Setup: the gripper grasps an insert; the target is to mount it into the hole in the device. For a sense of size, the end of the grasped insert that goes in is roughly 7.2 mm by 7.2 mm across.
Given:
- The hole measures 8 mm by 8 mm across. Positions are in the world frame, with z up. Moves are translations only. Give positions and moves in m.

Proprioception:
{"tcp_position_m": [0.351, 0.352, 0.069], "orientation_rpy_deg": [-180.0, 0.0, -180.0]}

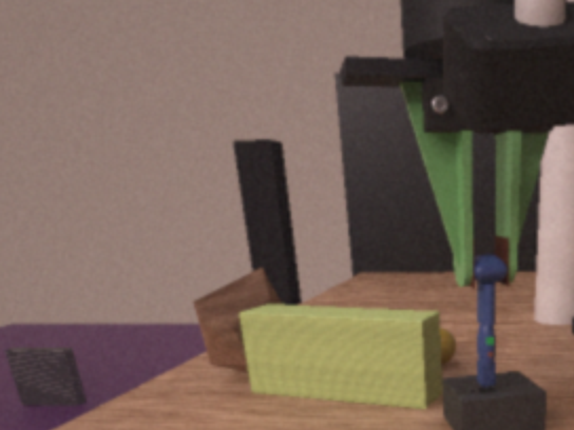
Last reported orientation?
[-180.0, 0.0, -180.0]
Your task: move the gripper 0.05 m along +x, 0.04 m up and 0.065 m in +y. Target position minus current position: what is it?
[0.050, 0.065, 0.040]
